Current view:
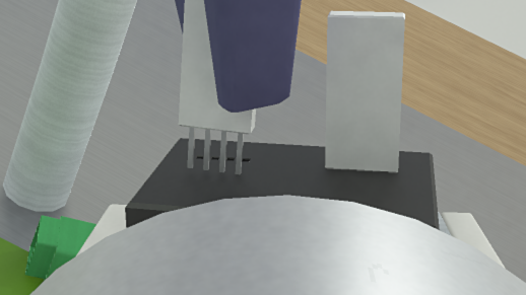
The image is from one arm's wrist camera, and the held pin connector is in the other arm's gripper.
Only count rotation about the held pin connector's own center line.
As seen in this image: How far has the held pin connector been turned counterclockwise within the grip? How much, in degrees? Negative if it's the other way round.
-31
